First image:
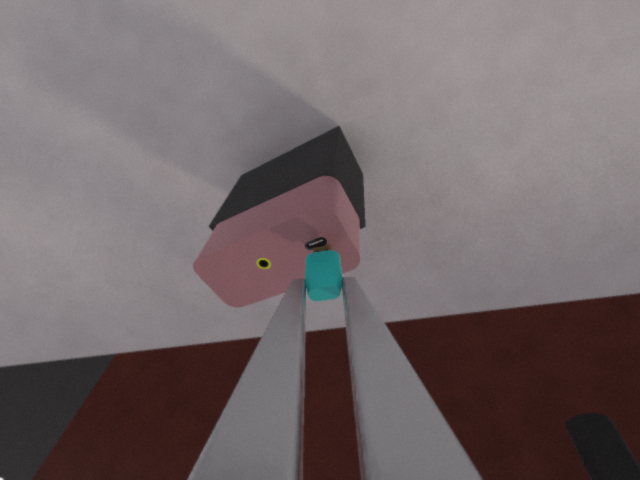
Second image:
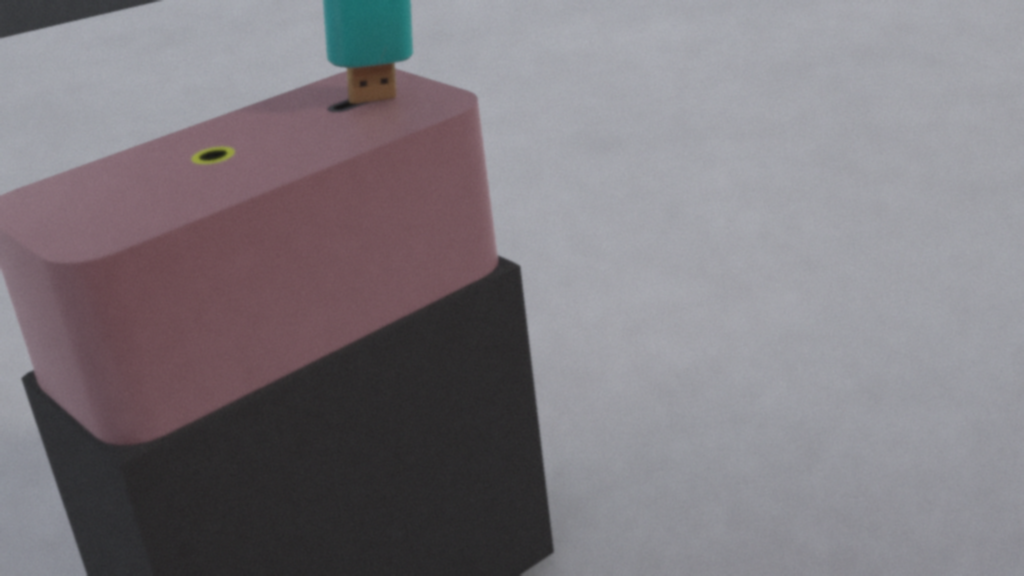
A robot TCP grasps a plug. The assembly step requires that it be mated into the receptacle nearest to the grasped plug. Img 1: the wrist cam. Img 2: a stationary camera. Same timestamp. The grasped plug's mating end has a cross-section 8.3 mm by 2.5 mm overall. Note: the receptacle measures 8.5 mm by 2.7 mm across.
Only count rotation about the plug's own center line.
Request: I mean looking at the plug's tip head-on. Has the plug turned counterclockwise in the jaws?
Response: No
